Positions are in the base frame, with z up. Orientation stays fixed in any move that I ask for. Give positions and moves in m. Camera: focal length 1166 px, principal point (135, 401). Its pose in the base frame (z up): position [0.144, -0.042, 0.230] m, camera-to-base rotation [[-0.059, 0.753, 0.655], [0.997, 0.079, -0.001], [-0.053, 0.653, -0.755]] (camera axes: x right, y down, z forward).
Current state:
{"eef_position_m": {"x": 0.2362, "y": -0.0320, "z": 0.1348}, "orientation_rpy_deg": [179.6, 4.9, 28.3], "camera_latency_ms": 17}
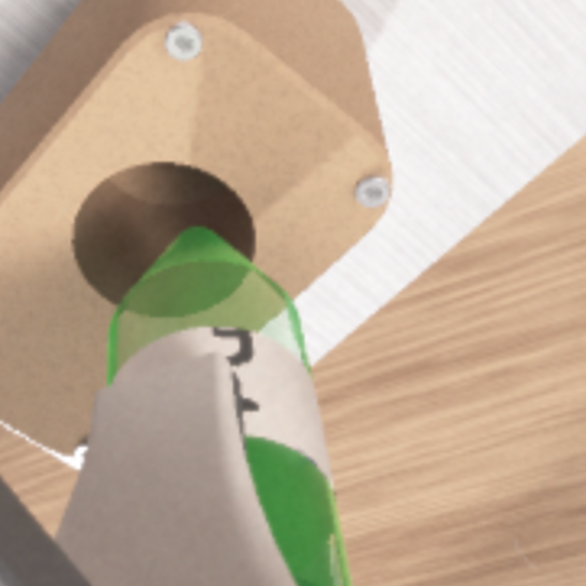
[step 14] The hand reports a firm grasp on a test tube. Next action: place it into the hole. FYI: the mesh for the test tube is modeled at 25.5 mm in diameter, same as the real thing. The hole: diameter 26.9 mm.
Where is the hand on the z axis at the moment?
0.1348 m
